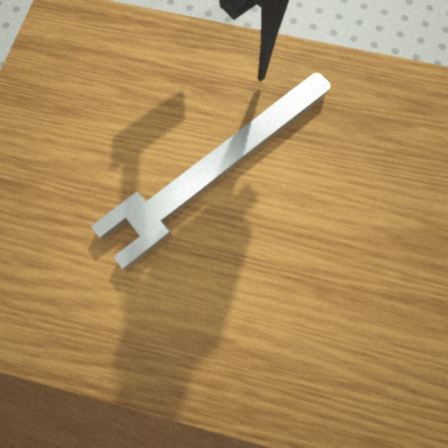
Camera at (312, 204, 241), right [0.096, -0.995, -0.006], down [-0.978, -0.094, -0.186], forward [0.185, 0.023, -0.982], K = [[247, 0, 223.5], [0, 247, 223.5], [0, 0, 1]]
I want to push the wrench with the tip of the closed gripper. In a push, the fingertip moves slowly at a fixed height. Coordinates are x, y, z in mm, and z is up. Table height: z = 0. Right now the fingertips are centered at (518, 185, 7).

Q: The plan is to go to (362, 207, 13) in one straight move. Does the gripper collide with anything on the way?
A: Yes
